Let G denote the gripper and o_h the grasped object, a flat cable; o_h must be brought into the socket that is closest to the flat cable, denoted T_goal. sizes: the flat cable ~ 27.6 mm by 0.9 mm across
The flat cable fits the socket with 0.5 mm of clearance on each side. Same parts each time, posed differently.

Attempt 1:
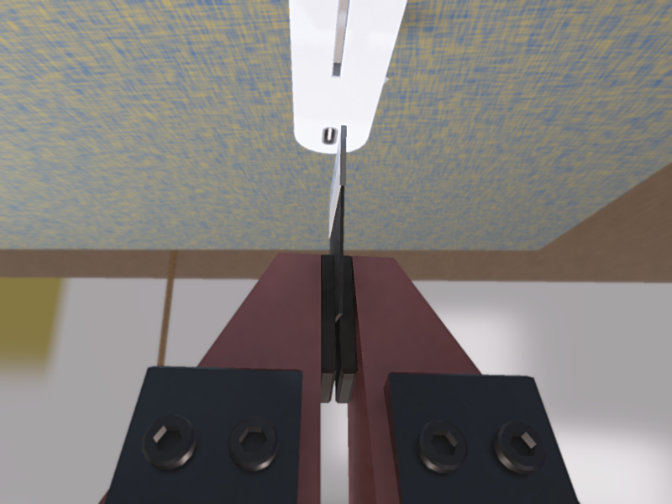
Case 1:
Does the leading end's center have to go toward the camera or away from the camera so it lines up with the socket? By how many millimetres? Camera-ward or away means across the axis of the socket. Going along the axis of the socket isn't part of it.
Toward, 0.2 mm
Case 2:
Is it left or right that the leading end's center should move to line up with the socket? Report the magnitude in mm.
Right, 0.3 mm
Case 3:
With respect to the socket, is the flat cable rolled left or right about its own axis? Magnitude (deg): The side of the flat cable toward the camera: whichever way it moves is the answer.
0.0 degrees
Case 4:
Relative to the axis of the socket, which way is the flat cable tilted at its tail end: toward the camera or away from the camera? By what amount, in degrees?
Away, 0.2 degrees
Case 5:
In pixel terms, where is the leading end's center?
(337, 165)
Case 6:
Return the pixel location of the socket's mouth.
(341, 30)
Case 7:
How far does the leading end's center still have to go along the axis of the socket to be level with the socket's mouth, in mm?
29.8 mm

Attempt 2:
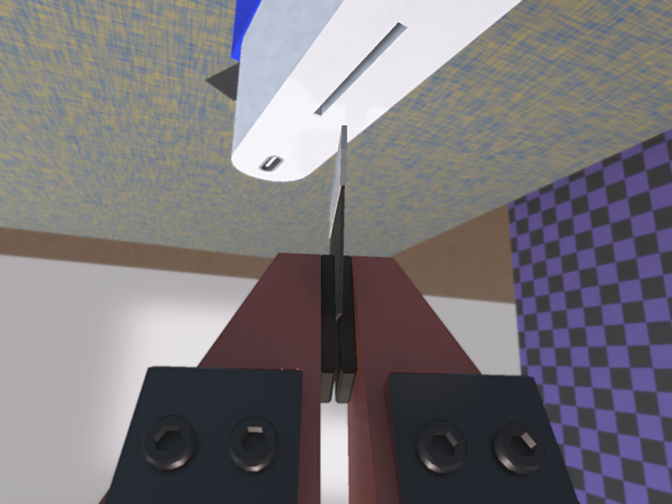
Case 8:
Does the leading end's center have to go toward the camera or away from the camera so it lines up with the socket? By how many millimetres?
Toward, 4.4 mm
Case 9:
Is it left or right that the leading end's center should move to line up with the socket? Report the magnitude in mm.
Right, 2.7 mm
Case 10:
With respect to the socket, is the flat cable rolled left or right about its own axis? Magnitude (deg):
Left, 26.1 degrees
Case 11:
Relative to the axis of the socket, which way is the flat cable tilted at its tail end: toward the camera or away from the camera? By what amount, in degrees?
0.0 degrees
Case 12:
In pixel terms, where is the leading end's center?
(337, 165)
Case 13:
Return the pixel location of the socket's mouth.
(353, 78)
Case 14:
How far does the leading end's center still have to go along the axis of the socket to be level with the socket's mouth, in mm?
15.6 mm

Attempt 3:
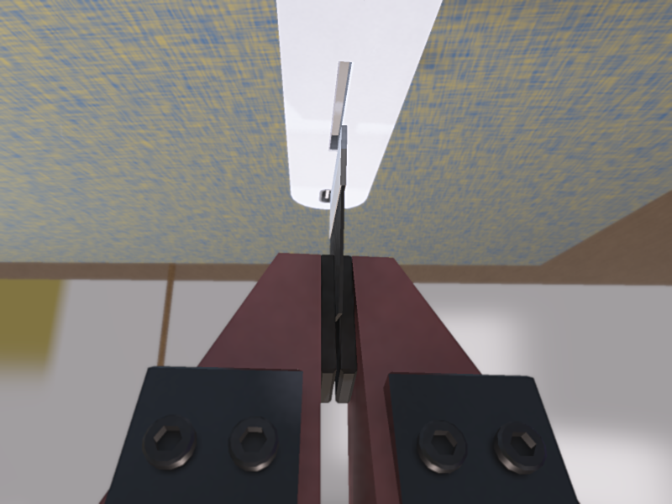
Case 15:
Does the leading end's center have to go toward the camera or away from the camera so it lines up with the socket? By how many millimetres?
0.0 mm
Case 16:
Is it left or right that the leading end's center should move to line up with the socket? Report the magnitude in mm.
0.0 mm
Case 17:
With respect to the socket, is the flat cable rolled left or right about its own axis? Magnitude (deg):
0.0 degrees
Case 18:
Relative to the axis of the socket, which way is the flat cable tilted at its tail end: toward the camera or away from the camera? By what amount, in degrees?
0.0 degrees
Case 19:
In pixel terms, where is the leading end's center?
(337, 165)
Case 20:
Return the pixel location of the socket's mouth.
(338, 114)
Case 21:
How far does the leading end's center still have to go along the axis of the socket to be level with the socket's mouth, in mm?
10.8 mm
